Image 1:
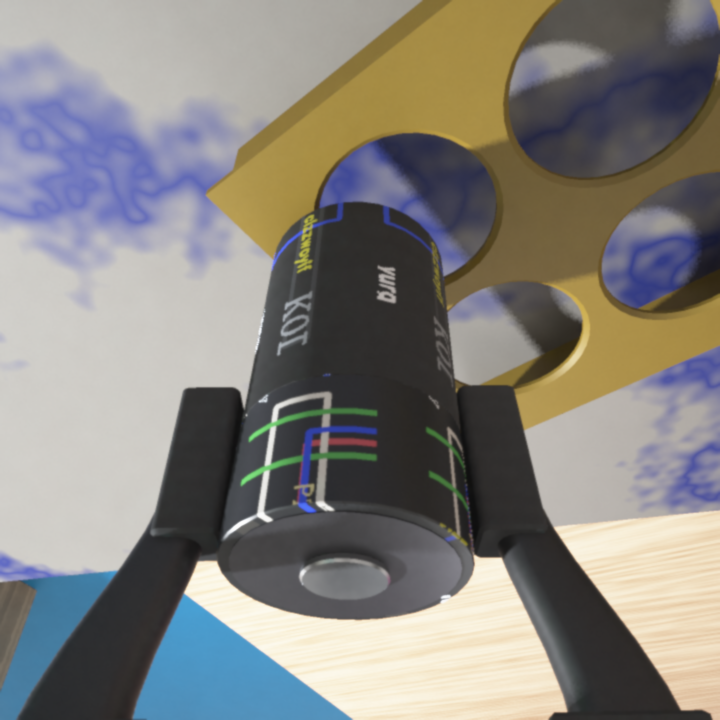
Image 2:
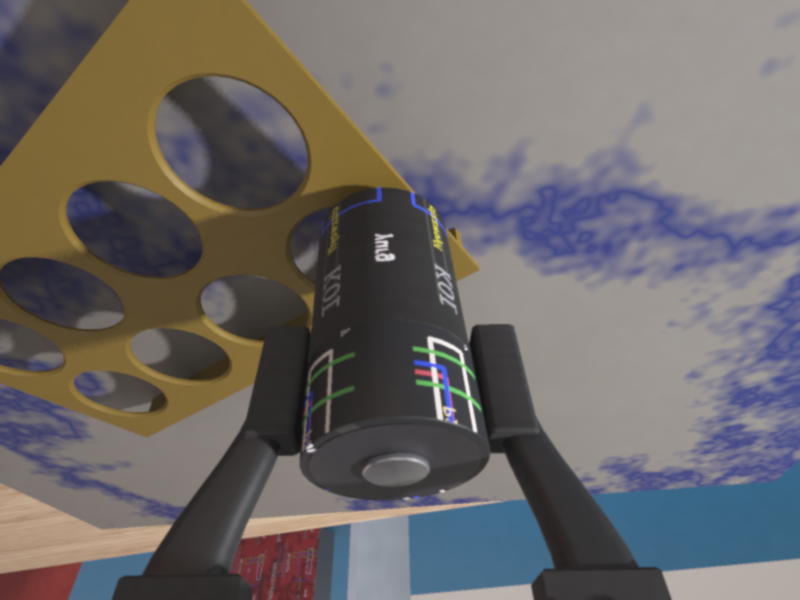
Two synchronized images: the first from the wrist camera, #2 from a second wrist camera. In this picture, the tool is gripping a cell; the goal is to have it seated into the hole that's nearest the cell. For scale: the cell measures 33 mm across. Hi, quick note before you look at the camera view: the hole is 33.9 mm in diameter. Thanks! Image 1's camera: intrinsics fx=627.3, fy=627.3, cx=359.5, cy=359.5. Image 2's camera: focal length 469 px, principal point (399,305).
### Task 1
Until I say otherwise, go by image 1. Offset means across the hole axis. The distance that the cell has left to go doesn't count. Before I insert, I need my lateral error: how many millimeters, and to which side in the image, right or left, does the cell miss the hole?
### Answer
10.4 mm, left
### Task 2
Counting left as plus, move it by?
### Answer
-10.4 mm
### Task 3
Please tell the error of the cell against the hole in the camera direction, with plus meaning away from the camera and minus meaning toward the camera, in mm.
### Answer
+8.5 mm
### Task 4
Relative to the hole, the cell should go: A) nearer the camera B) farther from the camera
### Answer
A
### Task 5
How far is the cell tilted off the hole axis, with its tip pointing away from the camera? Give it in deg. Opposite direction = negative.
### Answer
-1
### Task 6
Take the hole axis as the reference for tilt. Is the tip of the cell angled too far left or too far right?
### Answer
Too far right
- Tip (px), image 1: (357,274)
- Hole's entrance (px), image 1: (408,220)
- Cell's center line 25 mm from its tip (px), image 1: (353,367)
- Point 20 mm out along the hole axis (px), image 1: (416,285)
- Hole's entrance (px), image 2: (350,256)
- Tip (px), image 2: (383,240)
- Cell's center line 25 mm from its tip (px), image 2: (387,312)
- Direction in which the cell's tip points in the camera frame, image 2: [-0.06, -0.73, 0.68]
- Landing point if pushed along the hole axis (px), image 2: (383,230)
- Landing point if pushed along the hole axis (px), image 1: (357,261)
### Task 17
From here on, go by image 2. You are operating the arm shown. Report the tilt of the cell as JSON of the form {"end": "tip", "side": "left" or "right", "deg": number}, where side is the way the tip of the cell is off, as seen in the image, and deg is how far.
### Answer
{"end": "tip", "side": "left", "deg": 2}
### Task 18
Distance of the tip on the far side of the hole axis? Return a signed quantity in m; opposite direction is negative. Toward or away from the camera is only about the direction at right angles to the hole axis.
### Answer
-0.0101
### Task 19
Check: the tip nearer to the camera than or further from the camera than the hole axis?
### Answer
Nearer
